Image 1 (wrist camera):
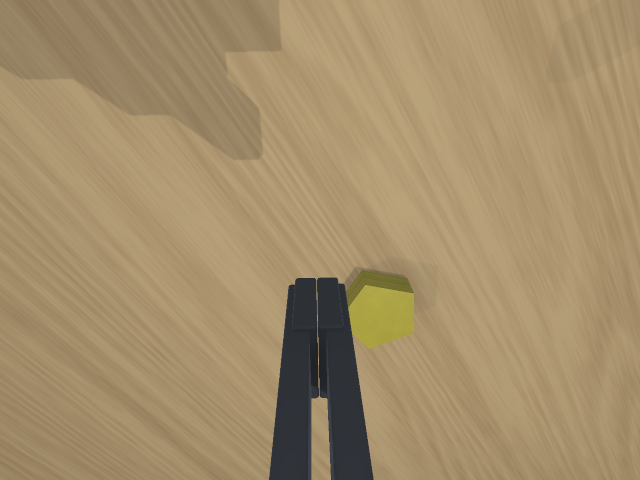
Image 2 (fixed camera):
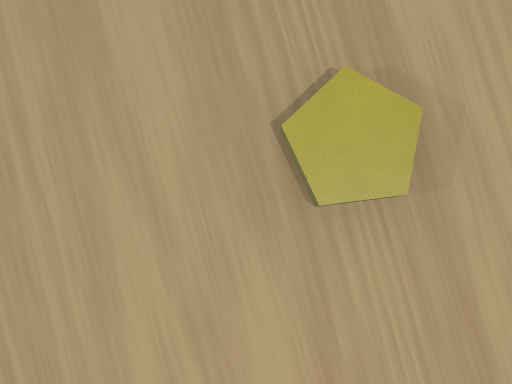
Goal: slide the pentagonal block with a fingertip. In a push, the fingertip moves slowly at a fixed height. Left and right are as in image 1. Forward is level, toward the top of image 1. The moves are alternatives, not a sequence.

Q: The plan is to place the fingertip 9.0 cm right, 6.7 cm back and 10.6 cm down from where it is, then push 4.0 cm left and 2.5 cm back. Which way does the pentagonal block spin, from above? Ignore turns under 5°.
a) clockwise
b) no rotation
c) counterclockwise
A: a

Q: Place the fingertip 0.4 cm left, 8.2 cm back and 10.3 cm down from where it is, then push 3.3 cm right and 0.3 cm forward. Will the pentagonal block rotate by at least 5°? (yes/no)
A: no

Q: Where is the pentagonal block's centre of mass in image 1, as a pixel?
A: (377, 308)

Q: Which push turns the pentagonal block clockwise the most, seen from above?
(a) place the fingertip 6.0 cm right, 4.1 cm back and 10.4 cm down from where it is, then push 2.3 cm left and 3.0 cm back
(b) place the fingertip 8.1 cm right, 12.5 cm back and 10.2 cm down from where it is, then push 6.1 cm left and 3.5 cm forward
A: (b)

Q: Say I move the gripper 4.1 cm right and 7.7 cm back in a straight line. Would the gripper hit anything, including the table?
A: No
